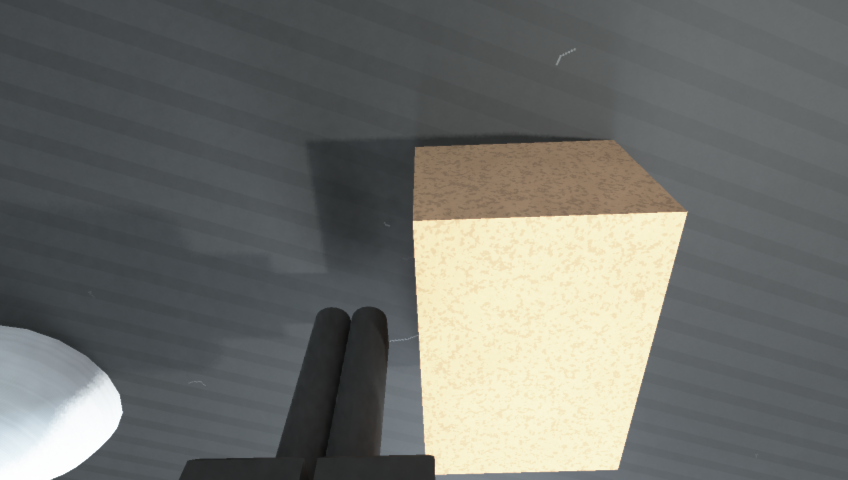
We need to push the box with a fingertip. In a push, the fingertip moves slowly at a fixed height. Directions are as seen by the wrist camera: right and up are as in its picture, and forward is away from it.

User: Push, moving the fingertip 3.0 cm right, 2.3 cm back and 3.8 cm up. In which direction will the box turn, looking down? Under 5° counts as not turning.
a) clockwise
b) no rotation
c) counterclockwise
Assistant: a
